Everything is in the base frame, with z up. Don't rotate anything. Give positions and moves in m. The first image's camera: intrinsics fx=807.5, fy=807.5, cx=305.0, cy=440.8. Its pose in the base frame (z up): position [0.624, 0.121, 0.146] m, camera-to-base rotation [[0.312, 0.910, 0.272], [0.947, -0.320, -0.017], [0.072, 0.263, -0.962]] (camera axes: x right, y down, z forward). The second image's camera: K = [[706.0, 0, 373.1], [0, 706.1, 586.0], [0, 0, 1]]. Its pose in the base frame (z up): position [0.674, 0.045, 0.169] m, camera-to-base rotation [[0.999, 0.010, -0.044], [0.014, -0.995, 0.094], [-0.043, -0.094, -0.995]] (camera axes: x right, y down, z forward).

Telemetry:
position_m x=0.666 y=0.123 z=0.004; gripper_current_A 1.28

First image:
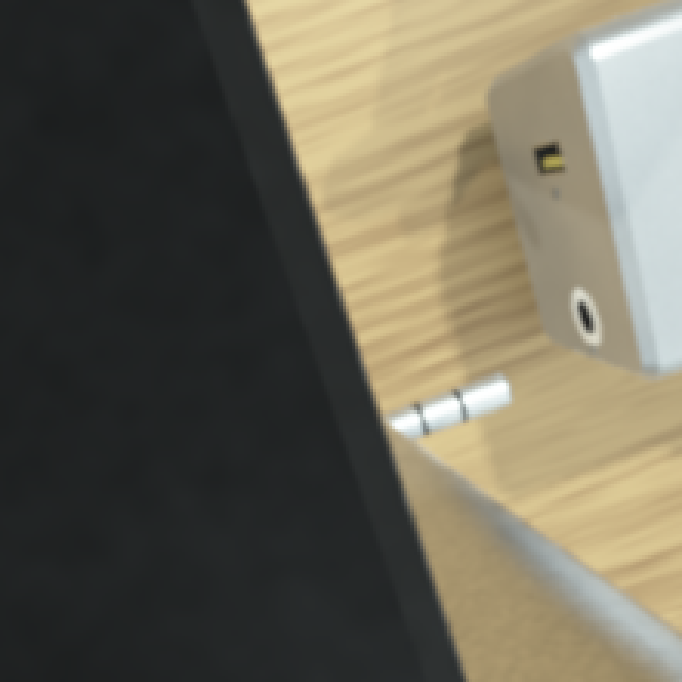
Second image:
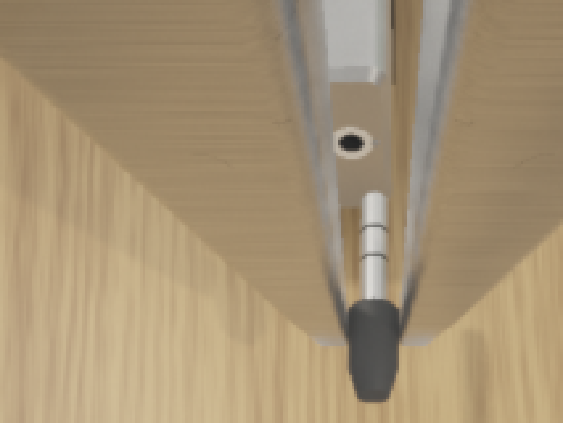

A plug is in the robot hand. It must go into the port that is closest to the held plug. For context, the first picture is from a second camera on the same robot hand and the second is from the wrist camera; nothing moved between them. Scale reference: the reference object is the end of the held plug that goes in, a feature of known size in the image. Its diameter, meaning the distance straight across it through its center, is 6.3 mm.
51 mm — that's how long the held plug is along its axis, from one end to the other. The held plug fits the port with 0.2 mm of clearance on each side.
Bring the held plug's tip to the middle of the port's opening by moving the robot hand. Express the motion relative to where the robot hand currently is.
x=-0.006 y=0.019 z=-0.006
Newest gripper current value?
1.28 A
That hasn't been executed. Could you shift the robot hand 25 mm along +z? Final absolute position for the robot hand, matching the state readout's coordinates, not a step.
x=0.666 y=0.123 z=0.029
